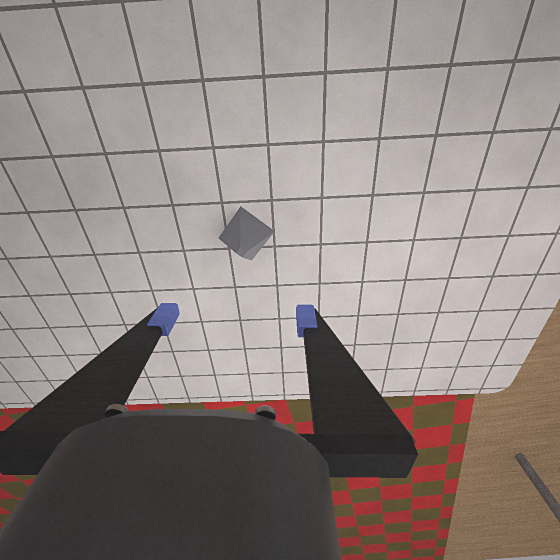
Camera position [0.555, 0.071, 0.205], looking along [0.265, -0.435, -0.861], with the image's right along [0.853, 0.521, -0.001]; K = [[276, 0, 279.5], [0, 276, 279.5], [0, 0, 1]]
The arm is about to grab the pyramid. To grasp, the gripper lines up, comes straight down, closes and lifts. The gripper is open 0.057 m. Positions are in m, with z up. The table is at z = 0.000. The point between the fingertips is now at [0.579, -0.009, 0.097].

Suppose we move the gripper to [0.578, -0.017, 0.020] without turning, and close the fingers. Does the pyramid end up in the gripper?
No

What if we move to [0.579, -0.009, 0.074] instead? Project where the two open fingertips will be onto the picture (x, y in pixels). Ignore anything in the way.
[192, 284] and [294, 285]

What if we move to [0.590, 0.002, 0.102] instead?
[206, 309] and [329, 310]

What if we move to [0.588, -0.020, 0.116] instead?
[176, 357] and [301, 359]

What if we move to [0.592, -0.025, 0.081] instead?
[199, 320] and [299, 321]

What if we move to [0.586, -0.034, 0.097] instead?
[174, 346] and [280, 347]

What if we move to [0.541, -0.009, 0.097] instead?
[97, 272] and [224, 274]

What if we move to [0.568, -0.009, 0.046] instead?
[187, 253] and [277, 254]

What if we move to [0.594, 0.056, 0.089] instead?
[273, 208] and [408, 209]
